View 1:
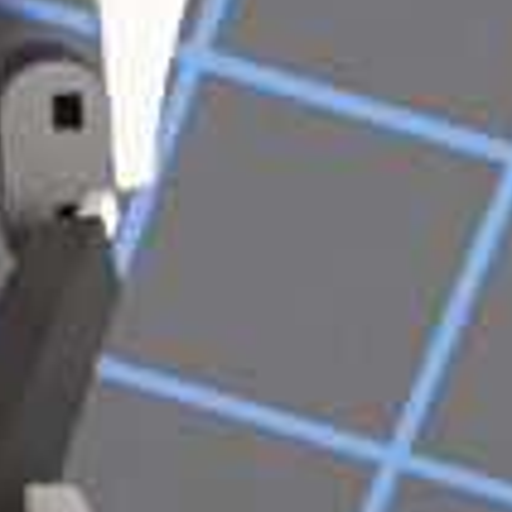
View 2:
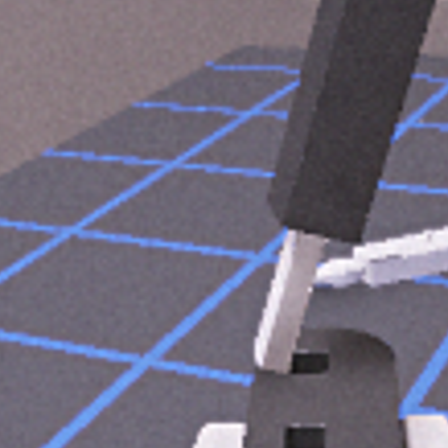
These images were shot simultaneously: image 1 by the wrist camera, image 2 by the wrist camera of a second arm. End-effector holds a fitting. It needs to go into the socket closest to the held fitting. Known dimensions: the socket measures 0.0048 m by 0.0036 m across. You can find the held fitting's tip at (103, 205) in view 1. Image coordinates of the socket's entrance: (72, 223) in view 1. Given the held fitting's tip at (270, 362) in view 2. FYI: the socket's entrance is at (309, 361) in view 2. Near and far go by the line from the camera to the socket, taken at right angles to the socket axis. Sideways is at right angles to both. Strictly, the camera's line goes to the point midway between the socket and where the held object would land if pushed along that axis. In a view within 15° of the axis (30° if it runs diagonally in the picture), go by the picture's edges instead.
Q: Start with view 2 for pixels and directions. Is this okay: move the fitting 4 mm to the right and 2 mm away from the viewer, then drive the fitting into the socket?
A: Not yet. Swing the fitting's tail end 19° to the left and 6° toward the viewer, pivoting on its leading end. Twist it 12° clockwise, as seen from its tail end. Then make that move, and slide it straight in.
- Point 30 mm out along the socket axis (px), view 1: (107, 297)
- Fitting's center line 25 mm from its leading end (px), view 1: (64, 290)
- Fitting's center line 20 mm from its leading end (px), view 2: (324, 177)
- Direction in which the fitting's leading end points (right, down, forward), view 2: [-0.26, 0.95, 0.14]
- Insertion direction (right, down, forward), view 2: [0.07, 0.97, 0.25]
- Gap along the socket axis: 1 mm
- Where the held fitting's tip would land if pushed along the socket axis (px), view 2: (270, 373)
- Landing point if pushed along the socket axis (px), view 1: (101, 203)
